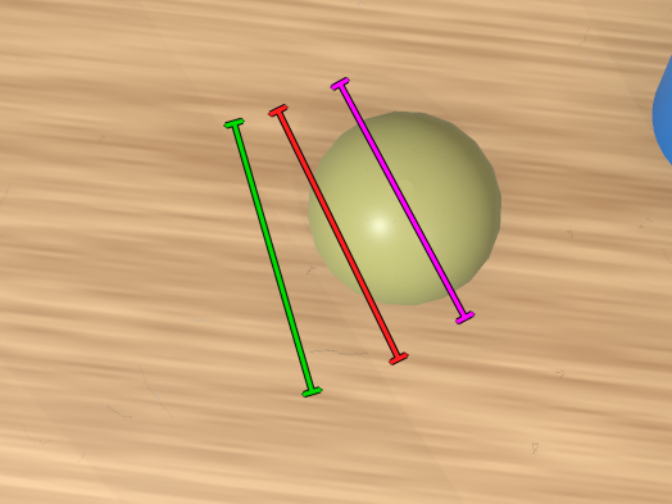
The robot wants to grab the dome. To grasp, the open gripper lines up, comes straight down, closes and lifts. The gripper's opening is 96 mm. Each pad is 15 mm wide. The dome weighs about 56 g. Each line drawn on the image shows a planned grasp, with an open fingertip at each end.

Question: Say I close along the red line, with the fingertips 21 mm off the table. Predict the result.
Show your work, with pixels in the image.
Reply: Open fingertips: (278, 110) and (398, 358)
Way in: clear.
The fingers overlap it by 9 mm from their tips.
They meet a corner or a slope.
That's too steep for friction to hold.
Answer: It slips out of the fingers as they lift.
